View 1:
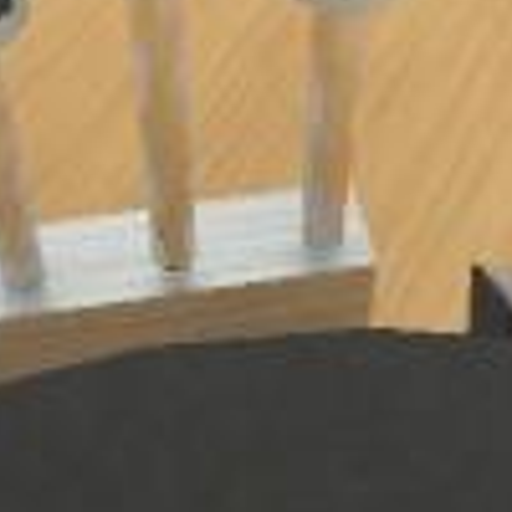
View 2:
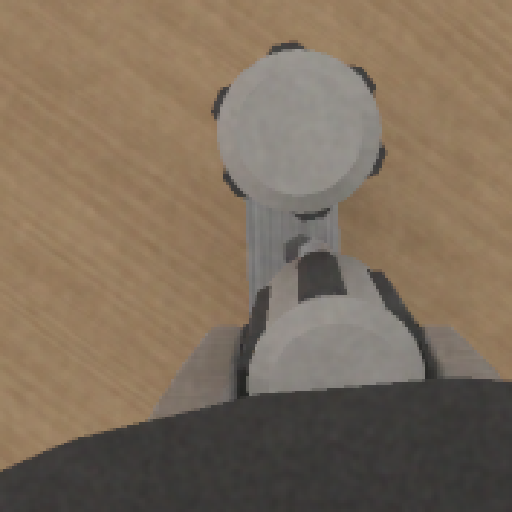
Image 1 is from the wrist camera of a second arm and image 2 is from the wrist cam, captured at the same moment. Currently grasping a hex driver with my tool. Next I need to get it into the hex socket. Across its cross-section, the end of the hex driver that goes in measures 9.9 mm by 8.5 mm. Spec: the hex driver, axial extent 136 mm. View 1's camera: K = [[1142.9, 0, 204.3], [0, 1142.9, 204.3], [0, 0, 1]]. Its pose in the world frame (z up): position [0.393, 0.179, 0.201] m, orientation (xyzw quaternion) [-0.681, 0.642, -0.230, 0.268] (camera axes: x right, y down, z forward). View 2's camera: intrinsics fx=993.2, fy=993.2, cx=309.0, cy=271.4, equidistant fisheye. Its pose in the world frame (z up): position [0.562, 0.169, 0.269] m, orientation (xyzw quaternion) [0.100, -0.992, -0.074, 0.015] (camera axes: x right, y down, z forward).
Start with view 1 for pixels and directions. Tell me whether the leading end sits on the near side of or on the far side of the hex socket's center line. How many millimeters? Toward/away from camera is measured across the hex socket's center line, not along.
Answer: 3.9 mm to the near side
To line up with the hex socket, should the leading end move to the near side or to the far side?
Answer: far side
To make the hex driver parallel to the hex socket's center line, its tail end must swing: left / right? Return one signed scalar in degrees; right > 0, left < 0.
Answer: 0.0
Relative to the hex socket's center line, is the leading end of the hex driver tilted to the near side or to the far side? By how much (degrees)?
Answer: 0.1 degrees to the far side
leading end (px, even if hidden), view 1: (174, 254)
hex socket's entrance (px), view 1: (174, 255)
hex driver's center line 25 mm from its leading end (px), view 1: (168, 177)
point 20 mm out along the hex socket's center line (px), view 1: (169, 196)
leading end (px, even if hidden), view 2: (315, 255)
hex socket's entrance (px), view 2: (300, 252)
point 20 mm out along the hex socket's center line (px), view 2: (301, 262)
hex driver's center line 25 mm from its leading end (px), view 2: (317, 269)
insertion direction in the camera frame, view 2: [-0.02, -0.15, 0.99]
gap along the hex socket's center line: 5.1 mm
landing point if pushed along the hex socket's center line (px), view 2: (315, 253)
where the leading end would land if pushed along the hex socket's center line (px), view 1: (175, 268)
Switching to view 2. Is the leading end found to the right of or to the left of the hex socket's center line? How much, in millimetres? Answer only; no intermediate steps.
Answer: 3.9 mm right
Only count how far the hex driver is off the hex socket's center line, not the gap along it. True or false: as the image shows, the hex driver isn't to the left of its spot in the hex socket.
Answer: True
